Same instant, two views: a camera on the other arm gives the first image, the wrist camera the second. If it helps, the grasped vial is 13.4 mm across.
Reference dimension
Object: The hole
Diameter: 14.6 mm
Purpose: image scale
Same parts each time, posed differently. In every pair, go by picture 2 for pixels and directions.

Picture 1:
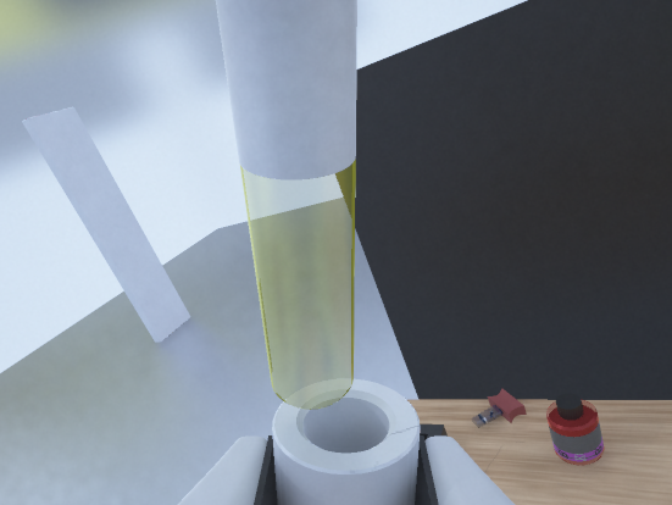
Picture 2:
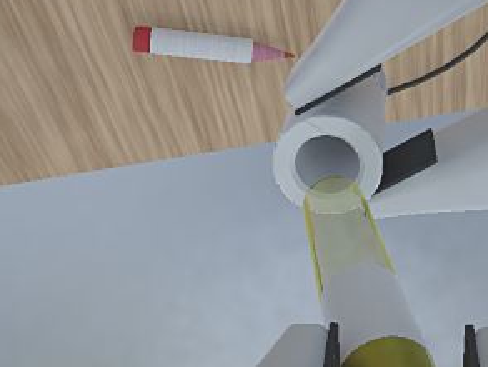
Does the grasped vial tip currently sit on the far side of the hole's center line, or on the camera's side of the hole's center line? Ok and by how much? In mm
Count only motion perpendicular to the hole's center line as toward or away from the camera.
far side, 5 mm
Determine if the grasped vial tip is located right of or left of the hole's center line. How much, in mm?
right, 3 mm
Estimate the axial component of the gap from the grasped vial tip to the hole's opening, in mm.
7 mm

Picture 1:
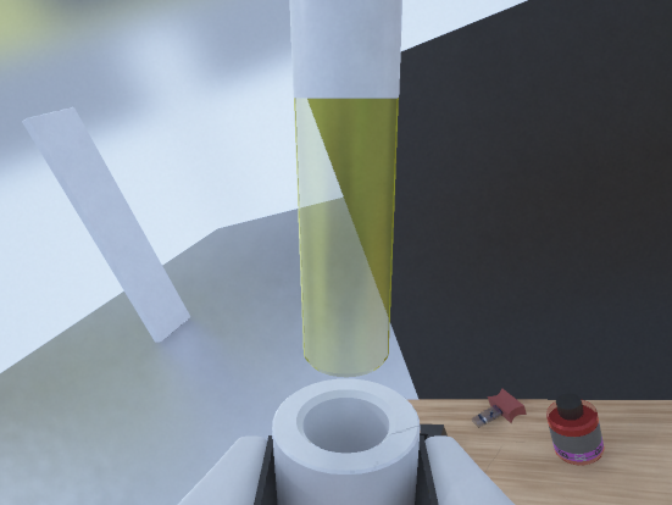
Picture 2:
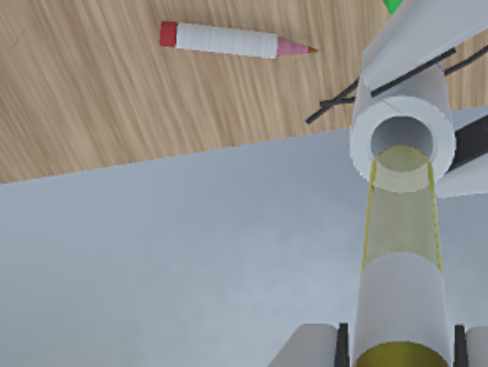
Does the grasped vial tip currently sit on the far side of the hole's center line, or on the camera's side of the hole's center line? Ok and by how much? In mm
0 mm
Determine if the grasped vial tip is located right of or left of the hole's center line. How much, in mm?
0 mm
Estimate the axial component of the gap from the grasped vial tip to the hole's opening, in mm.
12 mm
